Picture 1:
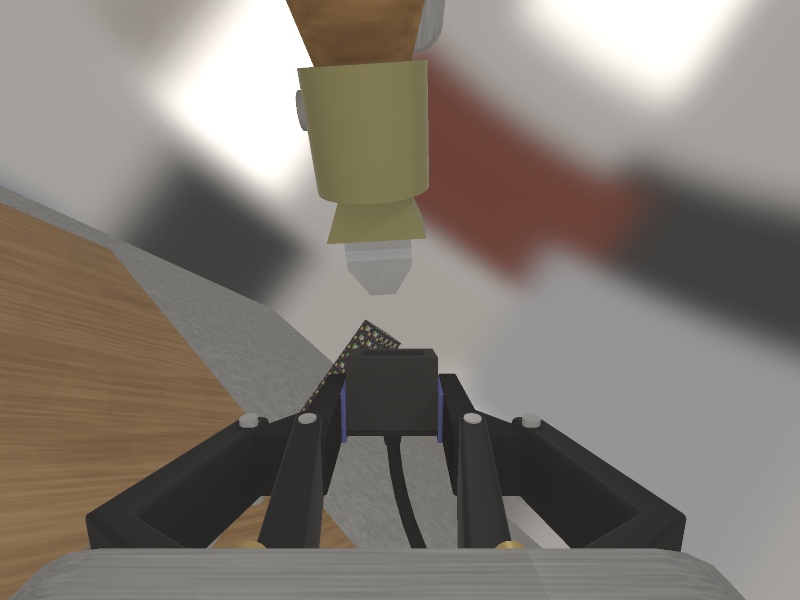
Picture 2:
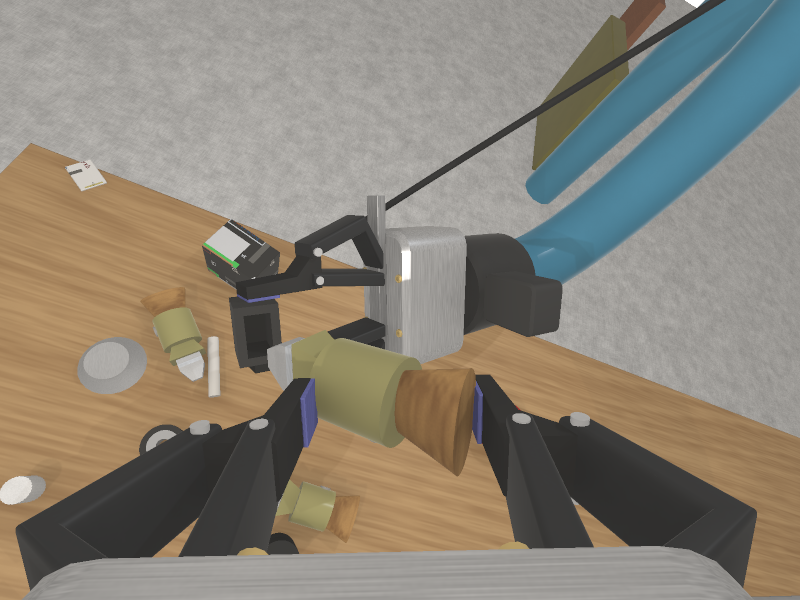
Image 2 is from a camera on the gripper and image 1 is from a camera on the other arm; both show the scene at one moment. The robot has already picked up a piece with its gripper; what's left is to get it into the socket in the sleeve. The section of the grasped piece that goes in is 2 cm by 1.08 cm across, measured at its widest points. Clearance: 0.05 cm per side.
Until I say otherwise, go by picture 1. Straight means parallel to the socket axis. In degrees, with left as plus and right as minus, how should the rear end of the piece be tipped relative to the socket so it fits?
-4°
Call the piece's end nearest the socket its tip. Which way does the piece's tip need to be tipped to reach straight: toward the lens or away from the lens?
Toward the lens, by 32°.
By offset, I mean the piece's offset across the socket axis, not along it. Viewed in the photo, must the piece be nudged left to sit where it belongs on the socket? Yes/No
No
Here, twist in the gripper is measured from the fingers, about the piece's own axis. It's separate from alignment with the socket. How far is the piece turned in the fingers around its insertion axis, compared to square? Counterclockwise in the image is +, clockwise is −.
-5°
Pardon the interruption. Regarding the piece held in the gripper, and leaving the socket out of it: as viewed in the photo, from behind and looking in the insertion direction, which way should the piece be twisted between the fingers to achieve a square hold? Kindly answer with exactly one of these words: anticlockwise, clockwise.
anticlockwise
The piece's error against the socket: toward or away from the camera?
Toward
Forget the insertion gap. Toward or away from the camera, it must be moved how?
Away from the camera
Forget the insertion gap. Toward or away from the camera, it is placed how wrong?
Too much toward the camera
